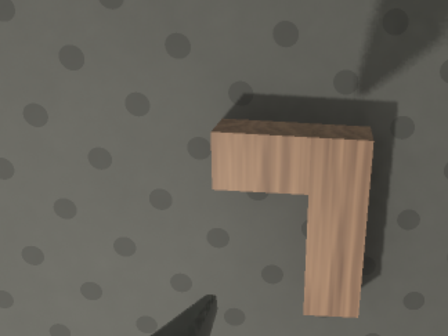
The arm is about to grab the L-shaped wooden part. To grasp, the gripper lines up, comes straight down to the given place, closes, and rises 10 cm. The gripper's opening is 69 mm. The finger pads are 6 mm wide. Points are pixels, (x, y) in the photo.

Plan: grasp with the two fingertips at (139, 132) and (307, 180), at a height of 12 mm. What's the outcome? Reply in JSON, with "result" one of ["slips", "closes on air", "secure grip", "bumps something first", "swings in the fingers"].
{"result": "bumps something first"}
